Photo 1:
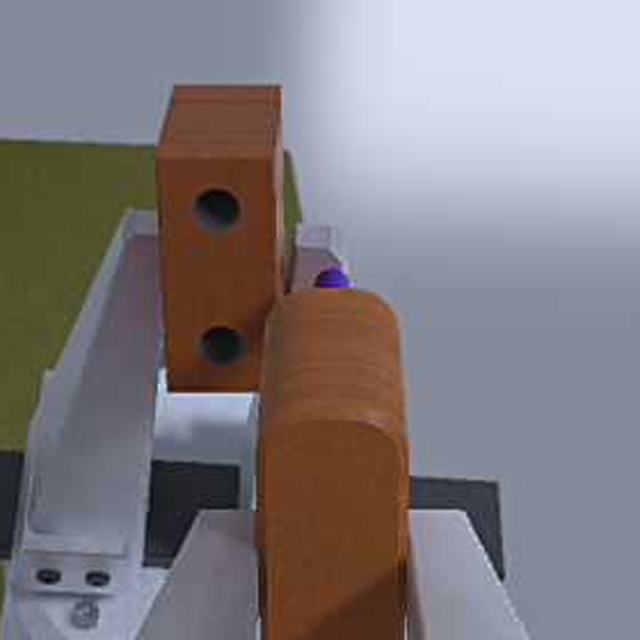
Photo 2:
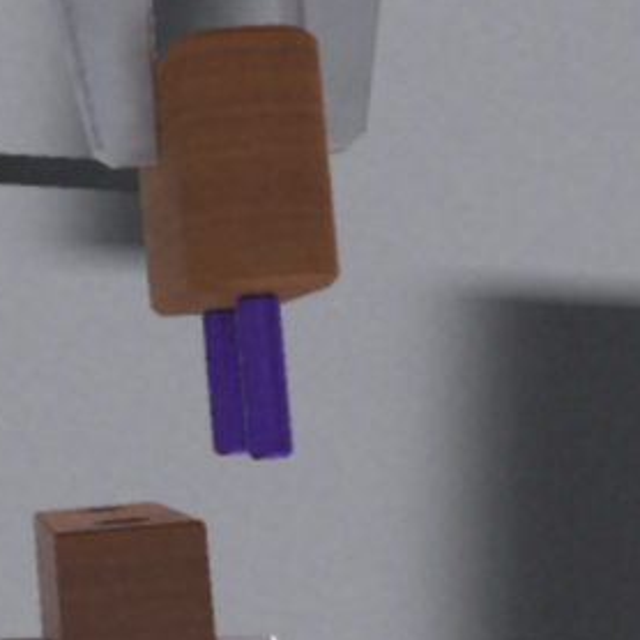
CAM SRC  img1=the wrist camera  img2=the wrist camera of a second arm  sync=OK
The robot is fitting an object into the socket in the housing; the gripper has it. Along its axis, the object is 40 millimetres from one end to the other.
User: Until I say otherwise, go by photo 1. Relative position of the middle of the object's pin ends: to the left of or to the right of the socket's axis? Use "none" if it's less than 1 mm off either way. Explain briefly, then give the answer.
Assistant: Tip at (332, 351), socket at (218, 279)
Gap along the axis ≈ 5.1 mm
Pushed straight in, it lands at (332, 330)
Its miss has a component of 116.9 px right
Scale that way ≈ 8.09 px/mm
Offset = 116.9 / 8.09 = 14.4 mm
=> Right
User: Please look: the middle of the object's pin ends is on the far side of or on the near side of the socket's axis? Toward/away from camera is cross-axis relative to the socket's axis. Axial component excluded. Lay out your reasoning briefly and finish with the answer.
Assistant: Photo 1: tip at (332, 351), socket at (218, 279)
Photo 2: tip at (251, 456), socket at (110, 515)
Let g be the gap along the axis, d the offset away from photo 1's camera, and s the offset to the right in photo 1
s ≈ 14.4 mm
In photo 1 it looks 6.7 mm out along the axis: 0.49 g + 0.87 d - 0.07 s = 6.7
In photo 2 it looks 4.7 mm out along the axis: 1.0 g - 0.07 d = 4.7
Solving: g = 5.1 mm, d = 6.0 mm
=> Far side
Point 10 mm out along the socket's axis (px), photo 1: (212, 321)
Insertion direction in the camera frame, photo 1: [0.01, -0.40, 0.92]
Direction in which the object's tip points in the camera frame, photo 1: [0.01, -0.40, 0.92]
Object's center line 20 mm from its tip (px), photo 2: (234, 258)
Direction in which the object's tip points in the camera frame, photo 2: [0.08, 0.99, -0.11]
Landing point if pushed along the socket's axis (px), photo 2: (255, 507)
